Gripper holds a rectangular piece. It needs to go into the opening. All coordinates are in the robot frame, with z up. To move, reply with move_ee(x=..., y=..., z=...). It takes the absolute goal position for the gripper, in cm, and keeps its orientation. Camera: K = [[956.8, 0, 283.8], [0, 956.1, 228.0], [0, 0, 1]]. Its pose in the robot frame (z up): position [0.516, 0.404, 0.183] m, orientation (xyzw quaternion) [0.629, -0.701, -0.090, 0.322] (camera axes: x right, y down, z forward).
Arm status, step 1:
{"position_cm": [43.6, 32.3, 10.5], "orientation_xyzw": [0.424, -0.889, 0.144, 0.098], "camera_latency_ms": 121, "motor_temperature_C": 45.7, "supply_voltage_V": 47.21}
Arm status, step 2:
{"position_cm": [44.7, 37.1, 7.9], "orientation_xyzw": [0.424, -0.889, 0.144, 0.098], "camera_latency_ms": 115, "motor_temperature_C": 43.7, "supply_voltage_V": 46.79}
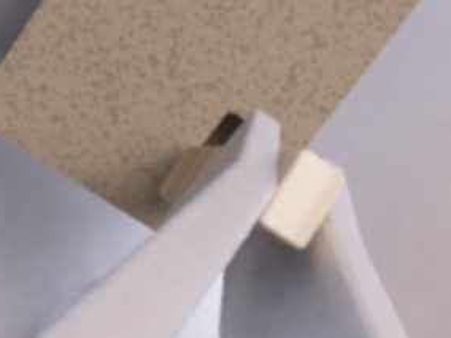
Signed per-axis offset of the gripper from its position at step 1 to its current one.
[1.1, 4.8, -2.6]

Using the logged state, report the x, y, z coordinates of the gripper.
[44.7, 37.1, 7.9]

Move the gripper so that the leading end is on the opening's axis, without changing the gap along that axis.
move_ee(x=45.1, y=36.4, z=8.0)
